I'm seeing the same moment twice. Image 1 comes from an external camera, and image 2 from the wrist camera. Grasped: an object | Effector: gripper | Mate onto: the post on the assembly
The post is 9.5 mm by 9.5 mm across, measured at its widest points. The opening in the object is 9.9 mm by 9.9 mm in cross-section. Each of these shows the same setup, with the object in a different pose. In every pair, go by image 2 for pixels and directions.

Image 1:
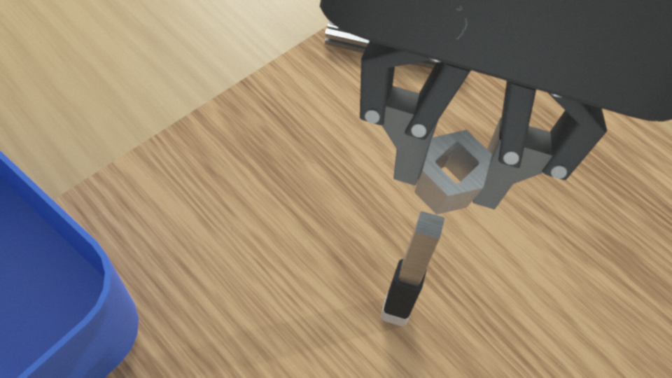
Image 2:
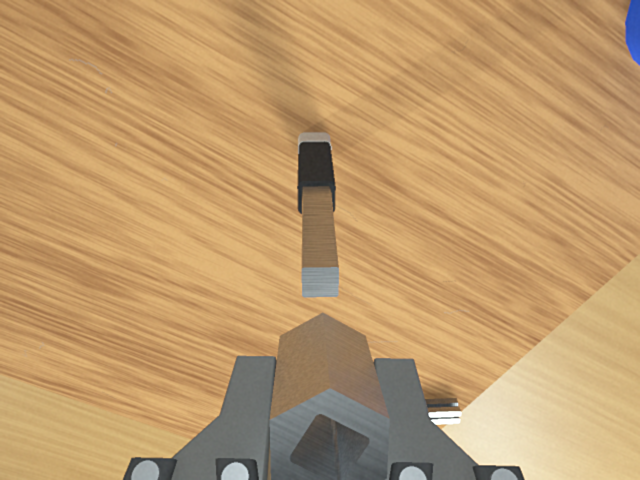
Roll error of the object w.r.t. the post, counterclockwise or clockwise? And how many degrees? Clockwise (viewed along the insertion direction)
31° clockwise
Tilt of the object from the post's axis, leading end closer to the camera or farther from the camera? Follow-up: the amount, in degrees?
18° farther
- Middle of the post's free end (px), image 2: [320, 282]
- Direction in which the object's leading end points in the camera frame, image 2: [-0.02, -0.23, 0.97]

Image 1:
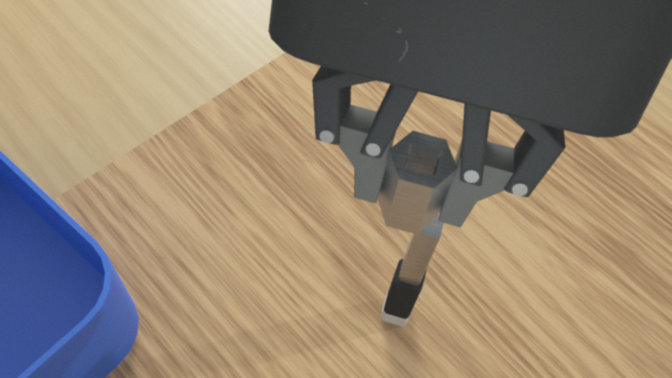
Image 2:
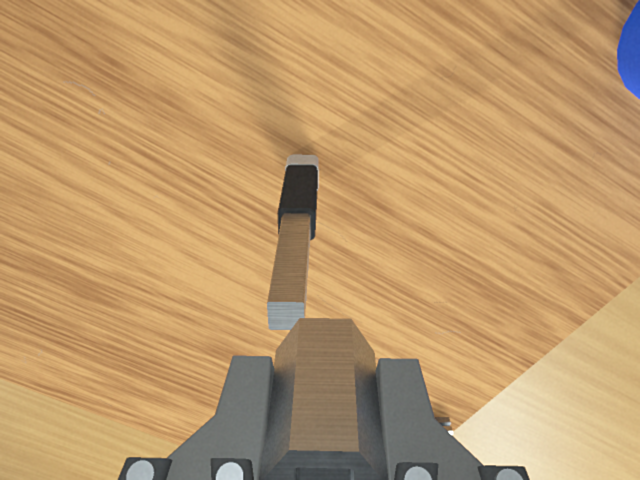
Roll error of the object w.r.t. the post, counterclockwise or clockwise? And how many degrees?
0°
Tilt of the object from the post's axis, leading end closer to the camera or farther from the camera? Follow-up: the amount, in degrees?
0°
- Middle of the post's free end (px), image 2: [285, 316]
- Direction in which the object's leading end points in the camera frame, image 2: [0.03, -0.53, 0.85]

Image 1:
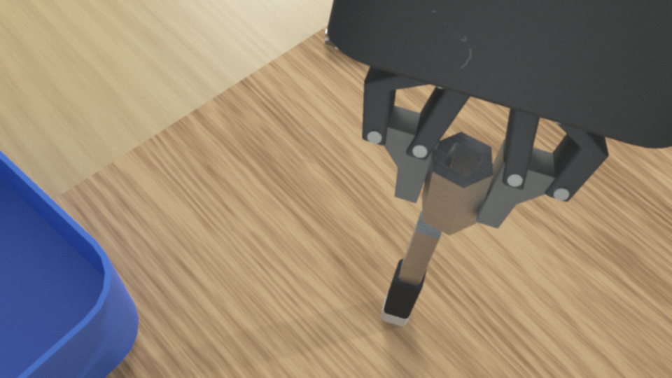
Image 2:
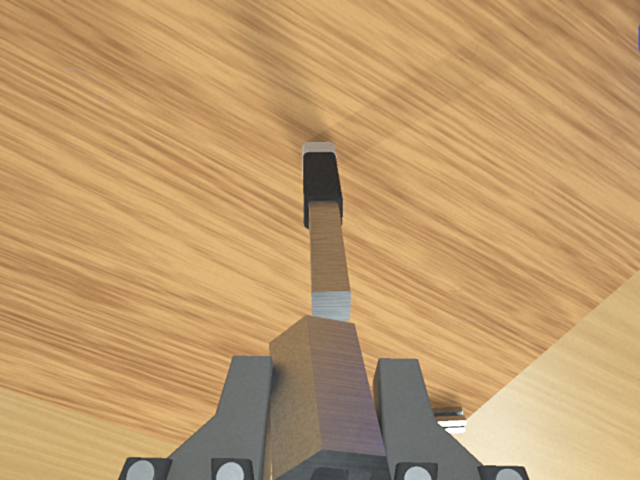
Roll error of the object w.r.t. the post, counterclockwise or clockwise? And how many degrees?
18° clockwise
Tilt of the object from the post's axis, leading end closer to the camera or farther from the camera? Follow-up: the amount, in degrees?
1° closer
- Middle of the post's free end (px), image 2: [331, 306]
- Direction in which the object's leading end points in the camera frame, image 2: [-0.09, -0.54, 0.84]
